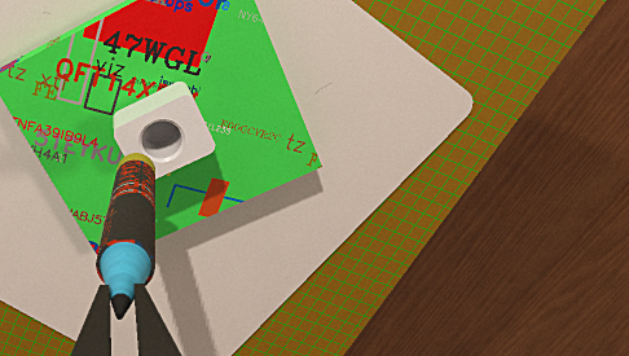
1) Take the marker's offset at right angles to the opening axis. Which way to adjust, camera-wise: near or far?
Near.
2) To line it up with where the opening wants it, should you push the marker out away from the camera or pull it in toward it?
Pull in
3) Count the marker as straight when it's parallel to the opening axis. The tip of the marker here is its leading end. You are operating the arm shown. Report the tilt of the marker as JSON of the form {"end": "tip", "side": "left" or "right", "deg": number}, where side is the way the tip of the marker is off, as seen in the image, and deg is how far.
{"end": "tip", "side": "right", "deg": 3}
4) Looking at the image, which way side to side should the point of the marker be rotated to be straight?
Left
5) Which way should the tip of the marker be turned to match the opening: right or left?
Left
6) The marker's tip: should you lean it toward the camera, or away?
toward
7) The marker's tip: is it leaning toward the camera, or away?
away
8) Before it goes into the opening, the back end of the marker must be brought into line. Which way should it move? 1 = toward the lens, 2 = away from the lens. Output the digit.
2
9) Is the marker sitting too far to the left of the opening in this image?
Yes
